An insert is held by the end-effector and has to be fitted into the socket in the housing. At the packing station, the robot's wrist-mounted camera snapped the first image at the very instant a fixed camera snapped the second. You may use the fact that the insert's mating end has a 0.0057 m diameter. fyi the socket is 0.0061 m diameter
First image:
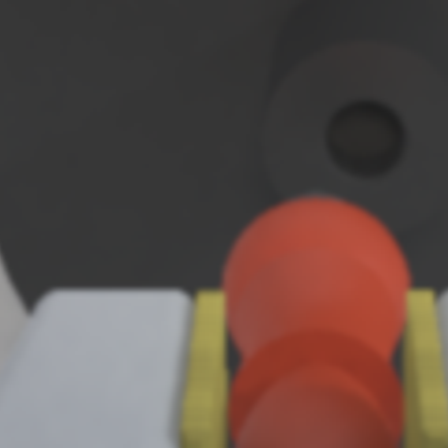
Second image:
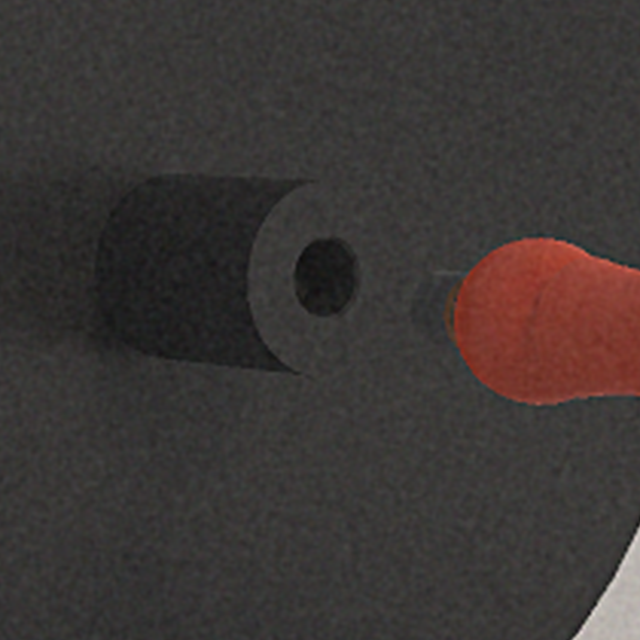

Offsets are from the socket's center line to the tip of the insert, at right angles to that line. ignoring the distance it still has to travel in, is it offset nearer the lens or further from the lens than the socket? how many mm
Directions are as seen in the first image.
further from the lens, 1.0 mm

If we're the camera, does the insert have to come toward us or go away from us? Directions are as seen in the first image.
toward us

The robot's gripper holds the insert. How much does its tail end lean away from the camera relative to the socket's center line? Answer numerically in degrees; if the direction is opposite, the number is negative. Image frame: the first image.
1
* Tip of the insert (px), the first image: (315, 231)
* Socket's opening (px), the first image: (364, 140)
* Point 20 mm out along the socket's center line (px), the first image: (367, 225)
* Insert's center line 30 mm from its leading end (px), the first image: (316, 421)
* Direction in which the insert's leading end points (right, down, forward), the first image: [0.00, -0.28, 0.96]
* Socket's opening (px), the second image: (327, 278)
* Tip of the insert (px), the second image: (438, 309)
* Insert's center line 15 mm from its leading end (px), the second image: (575, 325)
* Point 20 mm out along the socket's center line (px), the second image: (489, 291)
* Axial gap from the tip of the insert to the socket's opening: 18.2 mm
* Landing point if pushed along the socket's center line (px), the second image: (292, 296)
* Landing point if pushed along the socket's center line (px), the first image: (318, 153)
